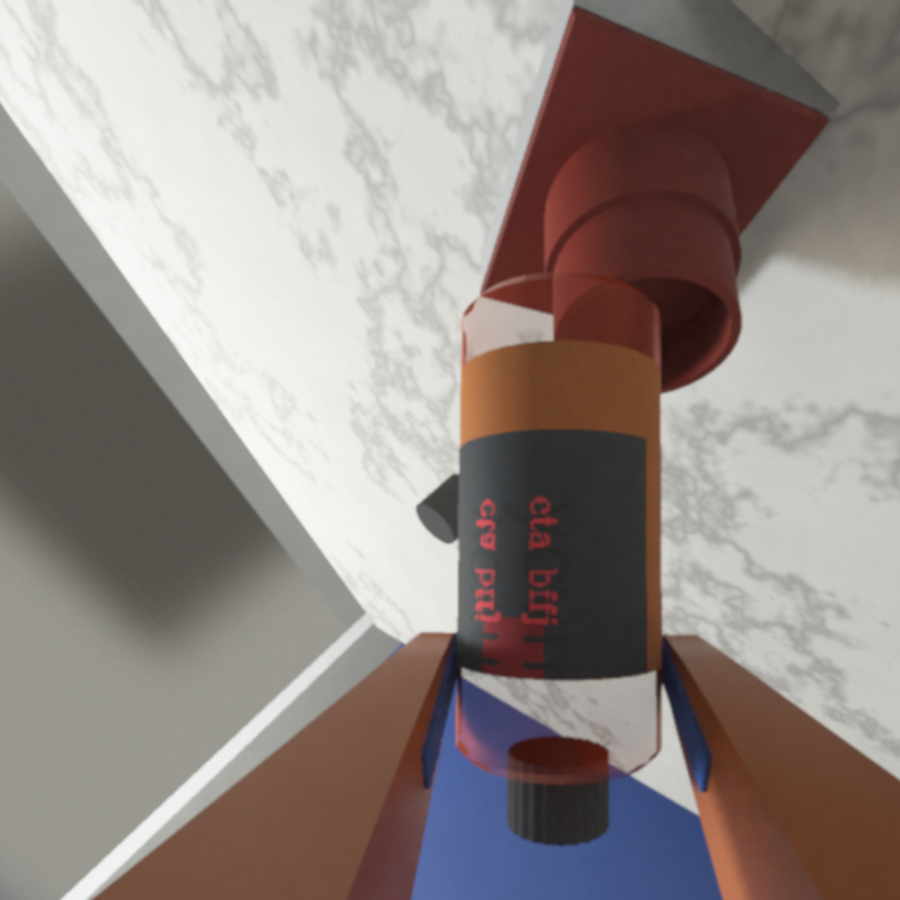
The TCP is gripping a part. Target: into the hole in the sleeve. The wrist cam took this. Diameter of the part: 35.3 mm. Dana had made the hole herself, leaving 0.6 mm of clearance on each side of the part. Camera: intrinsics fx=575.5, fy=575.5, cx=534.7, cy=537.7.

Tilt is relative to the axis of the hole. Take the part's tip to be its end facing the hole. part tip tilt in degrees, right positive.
3
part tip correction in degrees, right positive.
-3
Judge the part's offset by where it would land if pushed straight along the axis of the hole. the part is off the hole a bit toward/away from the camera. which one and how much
toward, 24 mm
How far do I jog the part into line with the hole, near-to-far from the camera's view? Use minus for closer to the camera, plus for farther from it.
+24 mm
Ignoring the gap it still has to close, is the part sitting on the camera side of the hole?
Yes
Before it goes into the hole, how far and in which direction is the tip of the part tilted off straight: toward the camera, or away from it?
19° toward the camera
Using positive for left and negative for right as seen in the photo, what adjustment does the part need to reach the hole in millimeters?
-17 mm
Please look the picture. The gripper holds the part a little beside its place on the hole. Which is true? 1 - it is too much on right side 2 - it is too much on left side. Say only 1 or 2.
2
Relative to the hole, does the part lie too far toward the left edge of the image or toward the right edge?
It lies too far toward the left edge.
